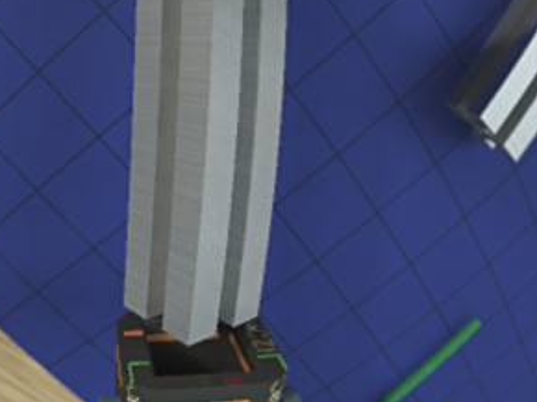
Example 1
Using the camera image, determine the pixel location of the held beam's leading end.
x=190, y=311
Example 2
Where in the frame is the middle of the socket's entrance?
x=198, y=343
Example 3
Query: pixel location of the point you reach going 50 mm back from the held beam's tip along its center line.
x=209, y=67
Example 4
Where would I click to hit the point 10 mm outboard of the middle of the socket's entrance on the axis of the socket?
x=202, y=303
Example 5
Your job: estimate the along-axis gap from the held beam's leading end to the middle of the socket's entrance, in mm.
7.9 mm
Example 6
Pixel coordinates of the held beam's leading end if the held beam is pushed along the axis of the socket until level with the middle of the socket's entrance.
x=187, y=343
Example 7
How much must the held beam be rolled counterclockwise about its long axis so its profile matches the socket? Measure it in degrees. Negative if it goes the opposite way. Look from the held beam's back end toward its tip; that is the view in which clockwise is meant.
-32
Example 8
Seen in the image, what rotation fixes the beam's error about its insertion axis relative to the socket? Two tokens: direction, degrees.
clockwise 32
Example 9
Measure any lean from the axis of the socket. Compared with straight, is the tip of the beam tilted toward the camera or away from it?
The tip is tilted 2° toward the camera.
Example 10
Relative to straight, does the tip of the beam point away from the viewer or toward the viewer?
toward
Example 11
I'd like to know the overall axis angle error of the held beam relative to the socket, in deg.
2 degrees
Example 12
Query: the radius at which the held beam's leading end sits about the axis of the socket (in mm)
2.4 mm
